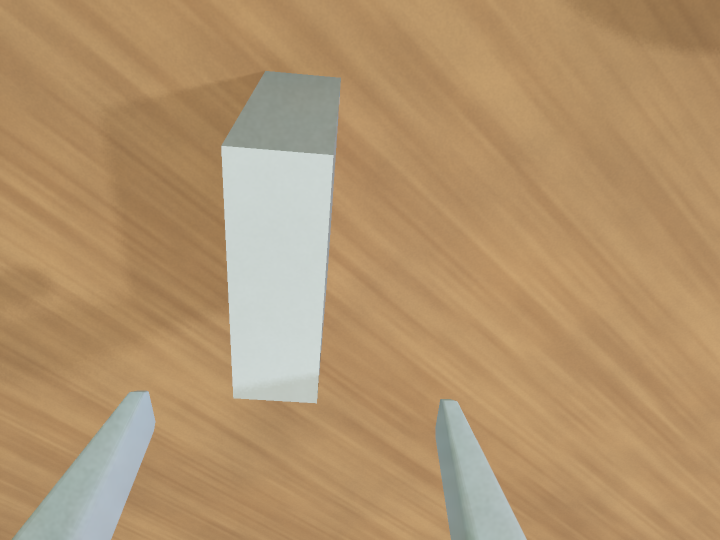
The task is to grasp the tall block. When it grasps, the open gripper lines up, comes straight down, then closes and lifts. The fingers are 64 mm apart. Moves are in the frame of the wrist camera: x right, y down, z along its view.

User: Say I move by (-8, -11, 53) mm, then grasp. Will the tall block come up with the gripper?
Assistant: No

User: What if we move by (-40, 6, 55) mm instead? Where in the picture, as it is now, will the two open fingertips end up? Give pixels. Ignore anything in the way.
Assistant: (91, 383) and (291, 389)

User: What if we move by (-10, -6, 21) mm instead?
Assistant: (145, 363) and (388, 370)

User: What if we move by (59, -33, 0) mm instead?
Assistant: (418, 258) and (699, 268)

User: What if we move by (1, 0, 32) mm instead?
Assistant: (199, 378) and (426, 385)

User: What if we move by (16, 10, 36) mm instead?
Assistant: (253, 411) and (473, 417)

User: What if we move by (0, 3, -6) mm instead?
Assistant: (141, 428) and (441, 435)

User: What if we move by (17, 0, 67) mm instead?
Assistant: (276, 358) and (460, 364)
